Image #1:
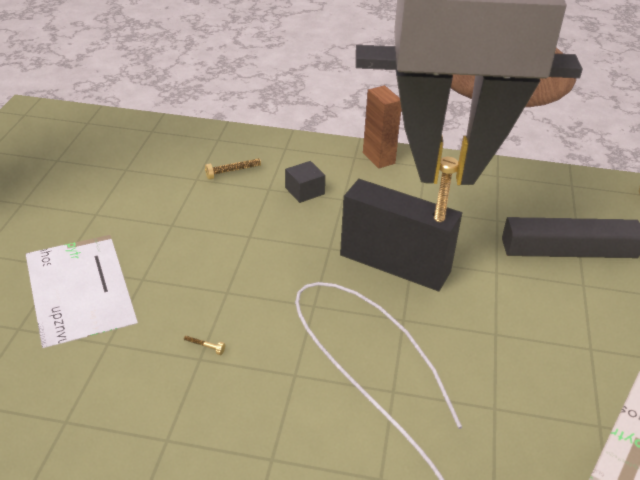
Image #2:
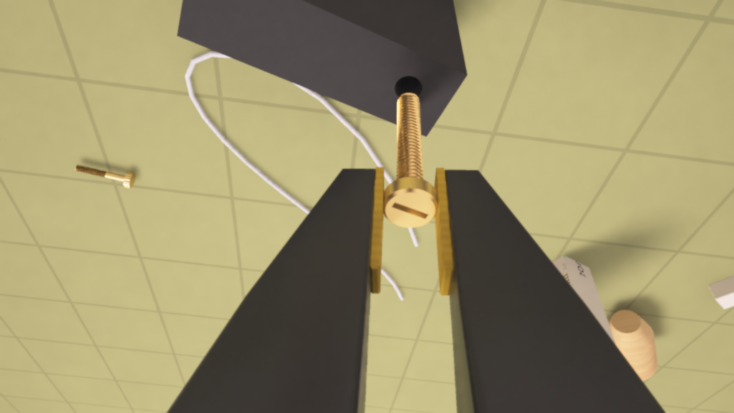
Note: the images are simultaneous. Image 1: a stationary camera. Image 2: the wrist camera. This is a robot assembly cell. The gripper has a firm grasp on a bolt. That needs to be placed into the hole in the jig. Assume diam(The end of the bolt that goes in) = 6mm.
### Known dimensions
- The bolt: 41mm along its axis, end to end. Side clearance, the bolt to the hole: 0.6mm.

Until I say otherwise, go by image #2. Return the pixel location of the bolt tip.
(408, 101)

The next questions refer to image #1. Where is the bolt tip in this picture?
(439, 218)

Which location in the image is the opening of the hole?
(438, 214)

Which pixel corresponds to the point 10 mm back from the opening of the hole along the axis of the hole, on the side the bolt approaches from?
(440, 201)

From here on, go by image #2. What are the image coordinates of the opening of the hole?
(408, 88)

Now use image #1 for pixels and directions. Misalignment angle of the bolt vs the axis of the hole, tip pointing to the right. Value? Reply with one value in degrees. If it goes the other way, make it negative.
0

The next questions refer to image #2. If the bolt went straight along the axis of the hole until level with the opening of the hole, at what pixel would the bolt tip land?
(408, 101)

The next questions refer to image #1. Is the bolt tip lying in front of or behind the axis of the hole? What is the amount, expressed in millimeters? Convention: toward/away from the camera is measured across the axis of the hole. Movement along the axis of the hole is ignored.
In front, 3.8 mm

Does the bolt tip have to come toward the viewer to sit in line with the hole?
No

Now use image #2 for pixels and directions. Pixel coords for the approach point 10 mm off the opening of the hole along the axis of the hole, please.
(408, 109)

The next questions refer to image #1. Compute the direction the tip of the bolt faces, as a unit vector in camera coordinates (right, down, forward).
[-0.03, 0.76, 0.65]

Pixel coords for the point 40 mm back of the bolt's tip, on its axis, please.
(448, 163)

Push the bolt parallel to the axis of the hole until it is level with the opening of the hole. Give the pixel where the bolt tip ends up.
(439, 219)

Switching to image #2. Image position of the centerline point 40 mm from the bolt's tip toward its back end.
(410, 207)
